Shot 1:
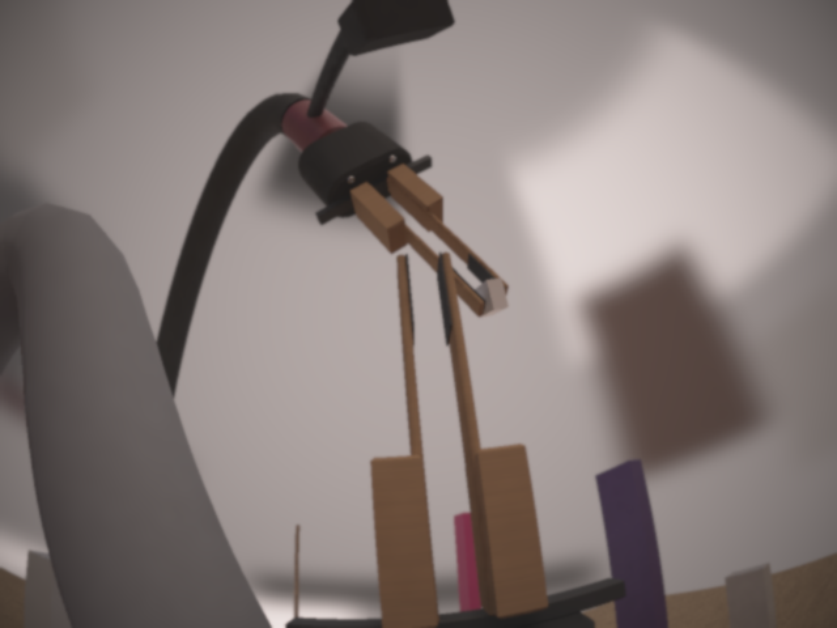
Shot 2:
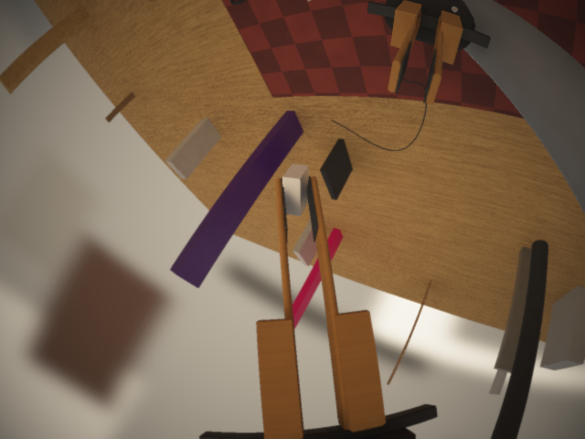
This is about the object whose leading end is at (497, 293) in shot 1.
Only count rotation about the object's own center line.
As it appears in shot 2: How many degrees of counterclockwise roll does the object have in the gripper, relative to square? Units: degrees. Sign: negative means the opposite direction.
-23
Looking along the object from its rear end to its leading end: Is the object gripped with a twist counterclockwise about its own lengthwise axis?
yes
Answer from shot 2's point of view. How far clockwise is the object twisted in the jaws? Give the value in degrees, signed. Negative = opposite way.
23
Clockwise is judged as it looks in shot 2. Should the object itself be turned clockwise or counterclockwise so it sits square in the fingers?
counterclockwise
